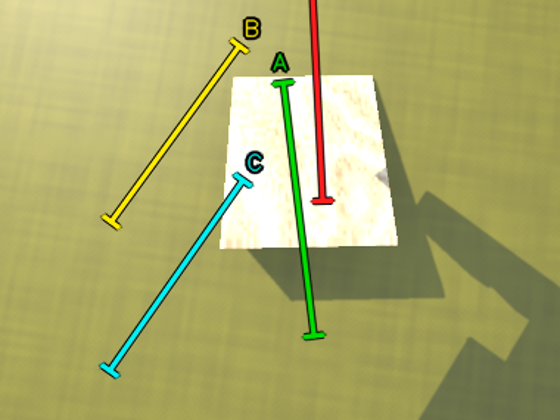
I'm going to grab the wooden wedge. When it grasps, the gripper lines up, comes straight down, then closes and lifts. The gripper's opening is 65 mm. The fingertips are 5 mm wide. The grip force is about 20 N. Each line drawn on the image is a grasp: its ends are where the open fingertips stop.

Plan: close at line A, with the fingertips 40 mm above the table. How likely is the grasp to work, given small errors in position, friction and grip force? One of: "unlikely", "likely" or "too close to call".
unlikely
